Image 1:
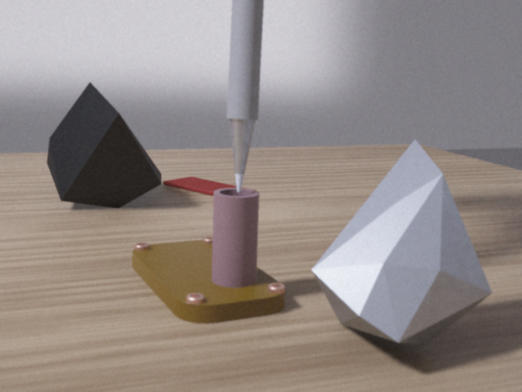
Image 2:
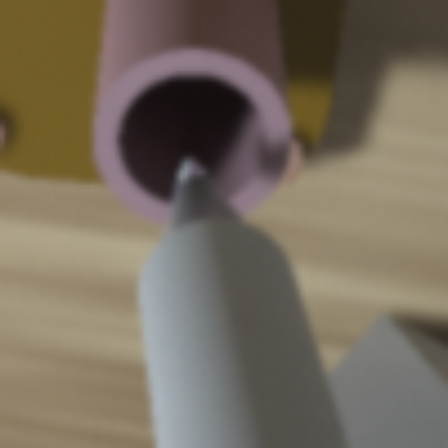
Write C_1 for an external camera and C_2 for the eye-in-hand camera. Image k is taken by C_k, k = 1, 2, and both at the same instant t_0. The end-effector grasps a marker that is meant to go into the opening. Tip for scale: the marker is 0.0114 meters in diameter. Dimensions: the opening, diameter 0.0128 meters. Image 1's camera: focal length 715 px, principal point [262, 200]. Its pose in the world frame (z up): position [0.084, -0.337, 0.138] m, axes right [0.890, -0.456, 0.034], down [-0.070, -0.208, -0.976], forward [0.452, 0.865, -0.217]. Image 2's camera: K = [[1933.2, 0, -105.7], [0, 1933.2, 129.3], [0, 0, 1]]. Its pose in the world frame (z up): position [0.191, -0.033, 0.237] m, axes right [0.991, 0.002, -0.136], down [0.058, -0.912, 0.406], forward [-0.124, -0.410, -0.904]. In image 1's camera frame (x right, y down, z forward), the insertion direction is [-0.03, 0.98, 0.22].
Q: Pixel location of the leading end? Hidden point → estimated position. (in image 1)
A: [238, 191]

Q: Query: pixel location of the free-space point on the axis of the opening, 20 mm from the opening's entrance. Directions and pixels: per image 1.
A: [237, 138]

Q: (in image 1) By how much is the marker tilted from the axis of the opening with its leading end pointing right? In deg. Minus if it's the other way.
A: -1.2

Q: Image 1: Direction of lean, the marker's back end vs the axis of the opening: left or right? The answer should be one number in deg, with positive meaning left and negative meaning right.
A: -1.2

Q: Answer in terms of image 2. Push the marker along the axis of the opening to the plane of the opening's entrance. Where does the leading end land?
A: [190, 162]

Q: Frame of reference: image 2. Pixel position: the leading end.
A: [190, 166]

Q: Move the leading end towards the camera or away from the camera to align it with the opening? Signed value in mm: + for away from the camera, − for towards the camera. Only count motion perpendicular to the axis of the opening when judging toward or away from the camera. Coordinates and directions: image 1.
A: 1.9

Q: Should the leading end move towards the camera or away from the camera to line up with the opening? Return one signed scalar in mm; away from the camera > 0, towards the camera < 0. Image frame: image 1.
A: 1.9

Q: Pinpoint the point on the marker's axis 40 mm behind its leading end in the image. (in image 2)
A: [234, 371]

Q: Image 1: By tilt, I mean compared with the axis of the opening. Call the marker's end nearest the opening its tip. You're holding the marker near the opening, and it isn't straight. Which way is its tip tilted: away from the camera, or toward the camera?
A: toward

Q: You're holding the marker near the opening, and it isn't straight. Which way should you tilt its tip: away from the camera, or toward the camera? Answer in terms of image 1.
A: away

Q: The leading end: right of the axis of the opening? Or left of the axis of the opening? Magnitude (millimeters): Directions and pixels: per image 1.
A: right, 0.9 mm

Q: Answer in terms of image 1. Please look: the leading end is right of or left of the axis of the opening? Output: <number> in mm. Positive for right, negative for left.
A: 0.9

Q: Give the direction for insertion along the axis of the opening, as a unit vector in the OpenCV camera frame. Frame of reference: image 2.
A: [0.14, -0.41, 0.90]

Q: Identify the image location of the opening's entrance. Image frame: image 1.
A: [236, 192]

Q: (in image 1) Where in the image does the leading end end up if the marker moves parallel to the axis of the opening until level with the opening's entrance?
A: [238, 193]

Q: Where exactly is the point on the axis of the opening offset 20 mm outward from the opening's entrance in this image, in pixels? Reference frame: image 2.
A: [192, 248]

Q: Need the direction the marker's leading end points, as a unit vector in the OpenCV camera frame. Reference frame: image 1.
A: [-0.05, 0.99, 0.11]

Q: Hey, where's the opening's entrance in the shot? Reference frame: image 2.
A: [191, 141]

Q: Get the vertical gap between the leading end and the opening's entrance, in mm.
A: 0.6 mm
